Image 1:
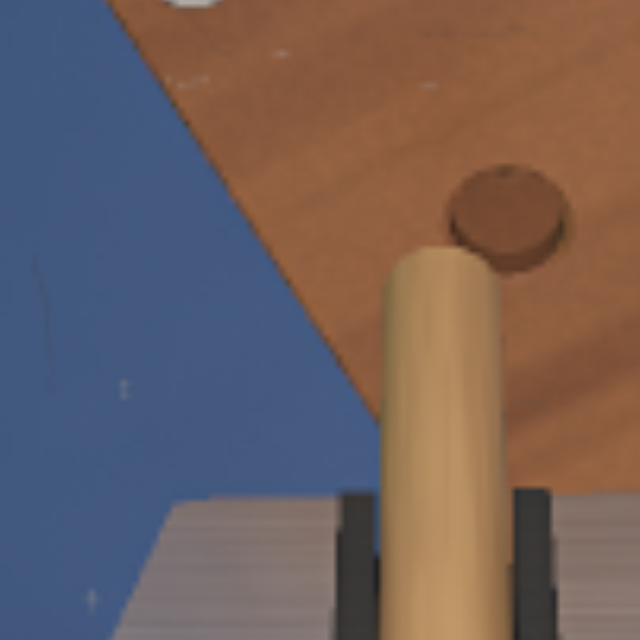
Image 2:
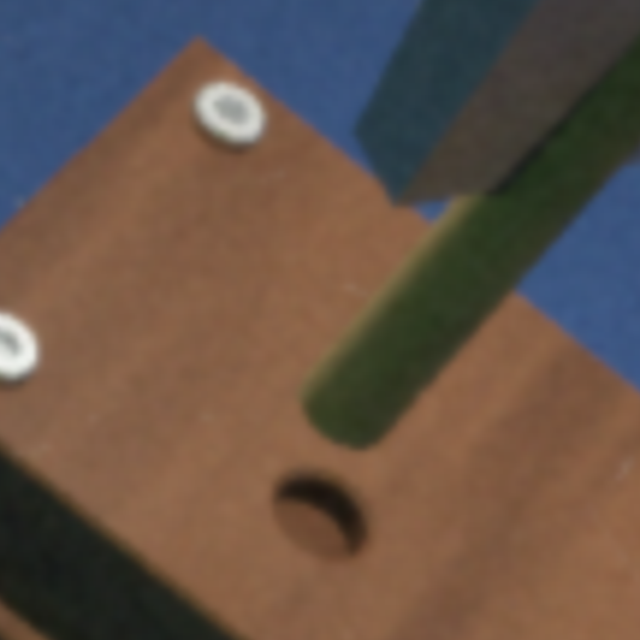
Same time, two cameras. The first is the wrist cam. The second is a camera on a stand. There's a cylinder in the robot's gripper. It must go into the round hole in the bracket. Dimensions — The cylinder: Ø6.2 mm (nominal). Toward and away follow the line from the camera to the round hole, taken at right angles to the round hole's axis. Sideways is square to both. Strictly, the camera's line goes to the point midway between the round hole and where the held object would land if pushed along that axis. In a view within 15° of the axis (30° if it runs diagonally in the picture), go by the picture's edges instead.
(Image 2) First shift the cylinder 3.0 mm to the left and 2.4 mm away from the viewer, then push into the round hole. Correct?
Not yet. That move goes the wrong way. Tilt the cylinder's back end 3° to the left, pivoting on its leading end. Move the cylinder 3.0 mm to the right and 2.4 mm away from the viewer. Then slide it straight in.
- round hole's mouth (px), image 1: [507, 226]
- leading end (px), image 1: [442, 297]
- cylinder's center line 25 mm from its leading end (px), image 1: [445, 560]
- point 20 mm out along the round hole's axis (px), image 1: [513, 394]
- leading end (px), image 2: [344, 407]
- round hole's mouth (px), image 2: [324, 514]
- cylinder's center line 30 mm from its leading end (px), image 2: [577, 136]
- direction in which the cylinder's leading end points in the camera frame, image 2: [-0.51, 0.52, 0.69]
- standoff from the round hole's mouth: 11.4 mm
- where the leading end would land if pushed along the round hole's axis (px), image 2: [269, 508]
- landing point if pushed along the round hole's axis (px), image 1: [442, 206]
